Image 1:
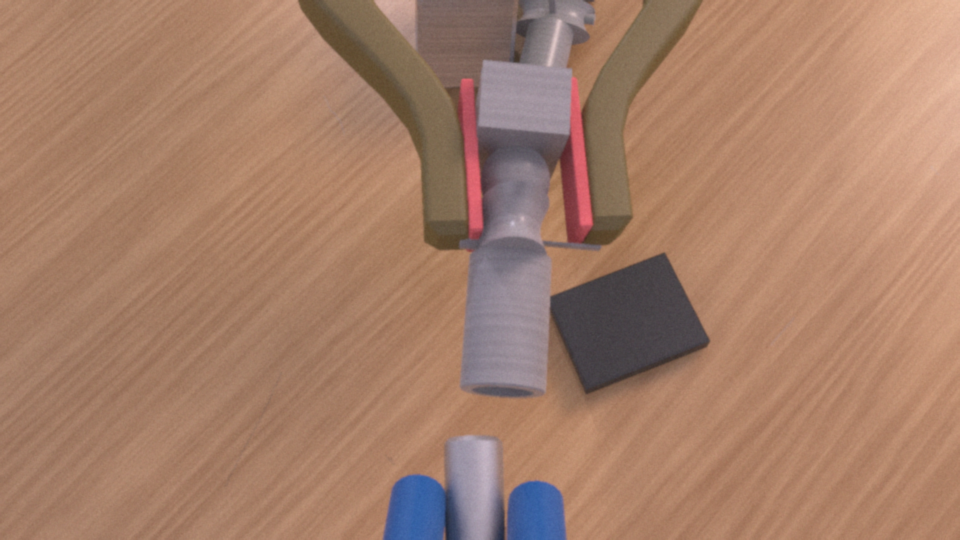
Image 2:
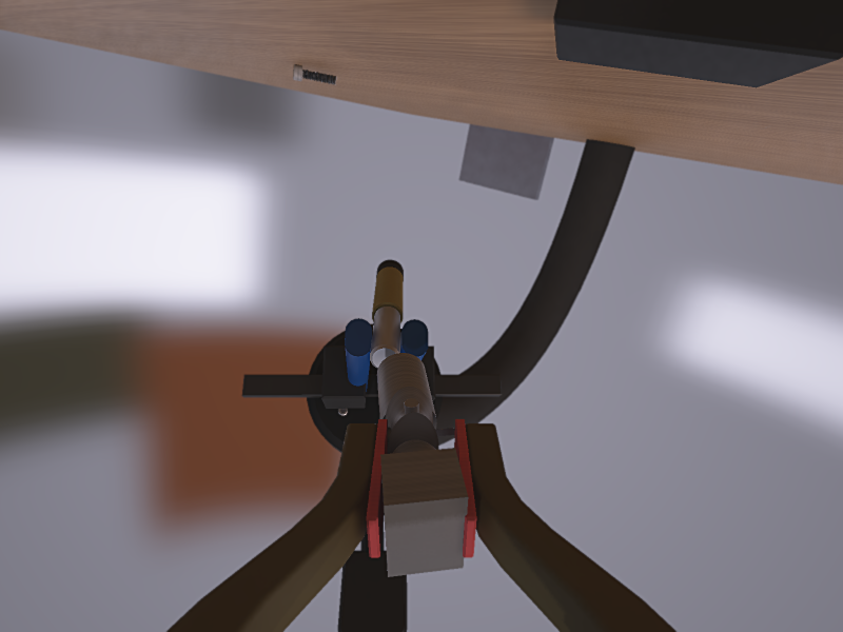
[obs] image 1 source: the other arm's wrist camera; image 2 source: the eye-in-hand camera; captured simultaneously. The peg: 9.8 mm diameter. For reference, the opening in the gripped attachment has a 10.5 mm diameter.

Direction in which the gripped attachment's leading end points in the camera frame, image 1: [-0.07, 0.96, -0.29]
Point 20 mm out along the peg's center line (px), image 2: (382, 398)
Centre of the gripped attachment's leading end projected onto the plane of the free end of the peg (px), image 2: (401, 358)
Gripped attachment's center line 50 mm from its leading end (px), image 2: (422, 511)

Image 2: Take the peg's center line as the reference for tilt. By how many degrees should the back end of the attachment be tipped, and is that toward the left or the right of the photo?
5.2°, toward the left.

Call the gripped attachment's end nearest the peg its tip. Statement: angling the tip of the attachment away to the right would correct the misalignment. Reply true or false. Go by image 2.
true
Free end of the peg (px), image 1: (473, 437)
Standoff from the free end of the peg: 7.6 mm
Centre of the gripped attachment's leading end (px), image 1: (502, 391)
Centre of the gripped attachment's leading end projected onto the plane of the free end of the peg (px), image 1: (503, 437)
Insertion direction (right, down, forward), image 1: [0.02, 0.96, -0.29]
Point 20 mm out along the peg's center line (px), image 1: (470, 320)
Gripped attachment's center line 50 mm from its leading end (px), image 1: (518, 124)
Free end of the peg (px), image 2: (384, 358)
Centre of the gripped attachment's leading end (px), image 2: (401, 372)

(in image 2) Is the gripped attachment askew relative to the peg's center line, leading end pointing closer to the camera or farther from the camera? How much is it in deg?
Closer, 0.3°
